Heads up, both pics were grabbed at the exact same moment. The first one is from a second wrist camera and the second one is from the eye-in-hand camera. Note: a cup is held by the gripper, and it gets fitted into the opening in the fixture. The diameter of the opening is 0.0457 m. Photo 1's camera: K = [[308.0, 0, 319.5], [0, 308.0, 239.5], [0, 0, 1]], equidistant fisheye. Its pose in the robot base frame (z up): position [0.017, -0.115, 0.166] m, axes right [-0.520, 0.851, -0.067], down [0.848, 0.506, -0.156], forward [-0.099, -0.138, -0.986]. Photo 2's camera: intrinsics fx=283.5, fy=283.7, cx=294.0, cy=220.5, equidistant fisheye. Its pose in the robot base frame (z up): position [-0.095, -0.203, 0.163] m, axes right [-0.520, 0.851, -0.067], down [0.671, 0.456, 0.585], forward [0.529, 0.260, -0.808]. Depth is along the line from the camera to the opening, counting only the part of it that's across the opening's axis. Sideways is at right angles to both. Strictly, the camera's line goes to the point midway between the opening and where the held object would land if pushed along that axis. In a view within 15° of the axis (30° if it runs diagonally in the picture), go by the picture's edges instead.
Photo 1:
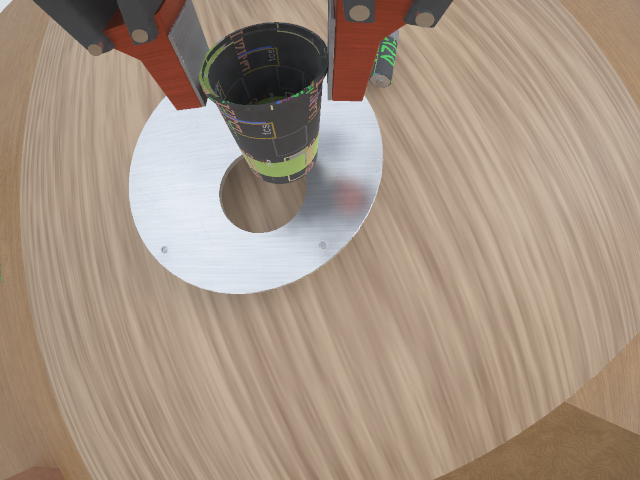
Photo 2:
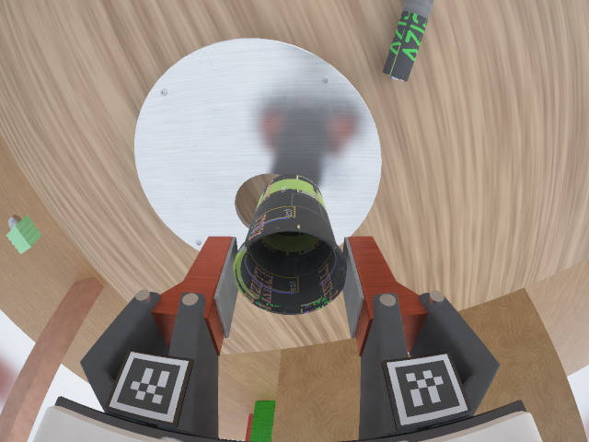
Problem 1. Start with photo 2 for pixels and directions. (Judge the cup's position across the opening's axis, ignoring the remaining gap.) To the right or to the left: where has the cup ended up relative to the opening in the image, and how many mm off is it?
To the right, 10.2 mm
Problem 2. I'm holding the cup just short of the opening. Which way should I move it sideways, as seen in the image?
Left.
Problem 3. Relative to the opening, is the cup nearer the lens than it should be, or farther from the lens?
Nearer
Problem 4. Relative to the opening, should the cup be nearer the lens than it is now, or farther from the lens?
Farther
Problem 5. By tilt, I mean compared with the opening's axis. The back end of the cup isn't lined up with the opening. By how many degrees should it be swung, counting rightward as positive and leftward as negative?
-3°
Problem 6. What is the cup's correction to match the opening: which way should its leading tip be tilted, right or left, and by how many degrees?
Right, 3 degrees
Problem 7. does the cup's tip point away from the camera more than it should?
yes
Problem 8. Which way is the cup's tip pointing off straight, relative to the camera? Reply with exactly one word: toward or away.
away
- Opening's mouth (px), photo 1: (261, 188)
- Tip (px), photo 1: (282, 152)
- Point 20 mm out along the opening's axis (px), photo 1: (250, 174)
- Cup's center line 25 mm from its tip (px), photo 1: (275, 120)
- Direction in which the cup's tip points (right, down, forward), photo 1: [0.00, 0.25, 0.97]
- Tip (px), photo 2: (291, 203)
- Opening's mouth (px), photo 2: (271, 207)
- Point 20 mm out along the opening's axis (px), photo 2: (267, 228)
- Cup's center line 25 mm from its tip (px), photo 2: (290, 228)
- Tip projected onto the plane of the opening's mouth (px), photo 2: (293, 190)
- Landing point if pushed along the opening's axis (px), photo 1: (287, 163)
